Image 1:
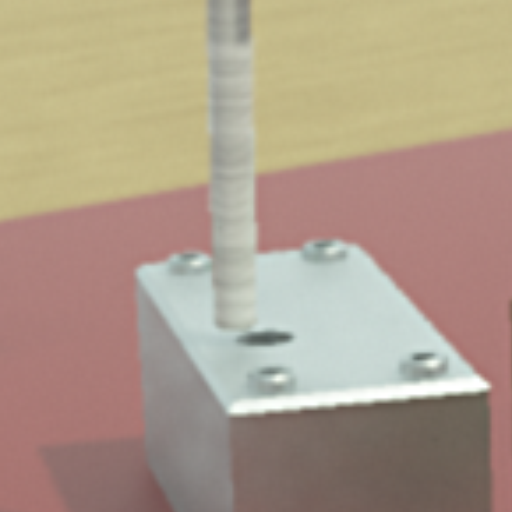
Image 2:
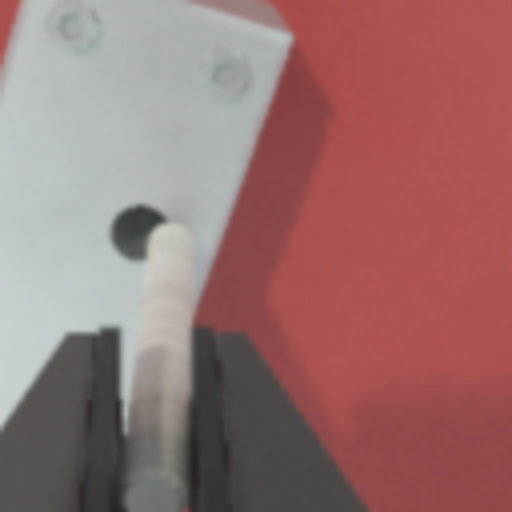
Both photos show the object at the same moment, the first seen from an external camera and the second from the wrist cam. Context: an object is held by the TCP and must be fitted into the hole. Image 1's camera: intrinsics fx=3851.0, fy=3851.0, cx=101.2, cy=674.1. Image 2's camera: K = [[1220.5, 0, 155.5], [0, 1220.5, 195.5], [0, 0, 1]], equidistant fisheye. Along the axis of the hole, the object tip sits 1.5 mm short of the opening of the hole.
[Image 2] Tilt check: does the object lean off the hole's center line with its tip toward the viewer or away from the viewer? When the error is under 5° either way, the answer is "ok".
ok
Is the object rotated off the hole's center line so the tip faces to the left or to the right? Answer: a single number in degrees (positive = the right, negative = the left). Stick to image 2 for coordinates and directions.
2.0
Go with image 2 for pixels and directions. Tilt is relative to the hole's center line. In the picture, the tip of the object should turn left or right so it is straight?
left
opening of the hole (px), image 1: (264,338)
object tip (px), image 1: (235,328)
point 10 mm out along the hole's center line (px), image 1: (260,246)
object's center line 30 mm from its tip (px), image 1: (229,46)
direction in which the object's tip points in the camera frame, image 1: [0.03, 0.95, 0.32]
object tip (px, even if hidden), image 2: (171,242)
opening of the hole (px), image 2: (140,233)
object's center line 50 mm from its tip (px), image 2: (152,499)
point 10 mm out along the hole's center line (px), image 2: (138,267)
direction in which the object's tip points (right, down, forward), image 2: [0.04, -0.29, 0.96]
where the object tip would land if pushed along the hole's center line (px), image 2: (171,238)
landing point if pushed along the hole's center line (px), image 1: (236,342)
